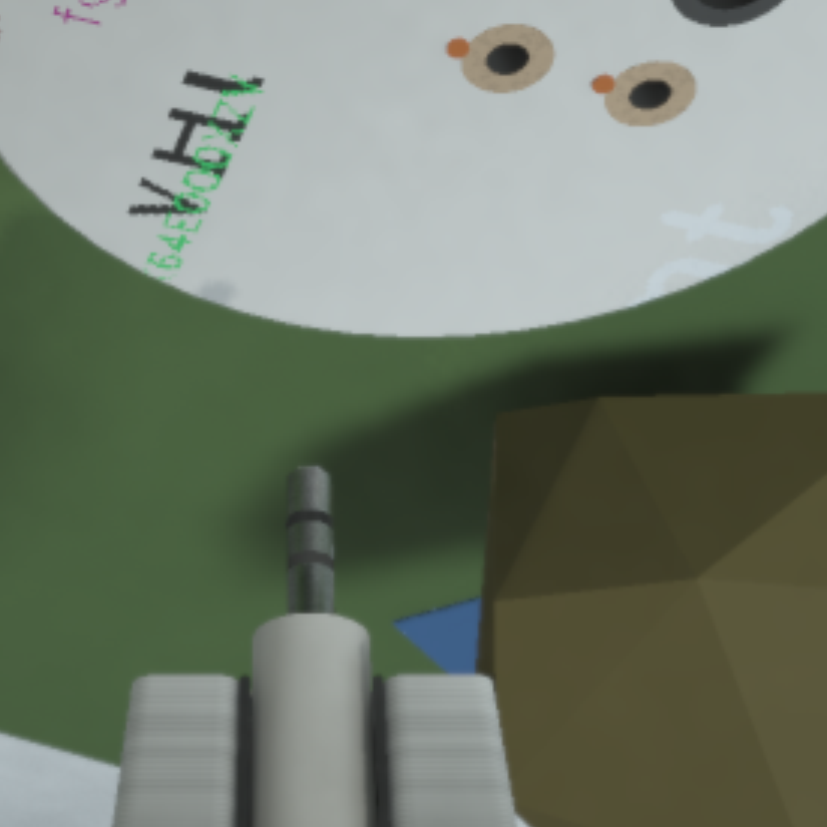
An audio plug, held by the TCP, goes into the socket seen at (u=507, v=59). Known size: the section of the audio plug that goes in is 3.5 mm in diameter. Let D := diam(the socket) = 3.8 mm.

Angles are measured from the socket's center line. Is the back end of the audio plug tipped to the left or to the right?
left
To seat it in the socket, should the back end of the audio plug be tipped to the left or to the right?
right
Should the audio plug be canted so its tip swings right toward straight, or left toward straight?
Left
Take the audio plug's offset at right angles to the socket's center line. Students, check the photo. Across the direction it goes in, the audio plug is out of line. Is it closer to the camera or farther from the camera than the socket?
Farther
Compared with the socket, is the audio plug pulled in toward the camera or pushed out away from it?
Pushed out
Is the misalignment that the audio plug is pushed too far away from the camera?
Yes
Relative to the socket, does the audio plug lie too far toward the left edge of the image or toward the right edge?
It lies too far toward the left edge.
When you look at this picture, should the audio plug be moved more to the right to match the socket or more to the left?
right
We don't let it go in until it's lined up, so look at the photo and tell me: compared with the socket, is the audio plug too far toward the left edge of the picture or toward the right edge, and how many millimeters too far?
Toward the left edge, 19.8 mm
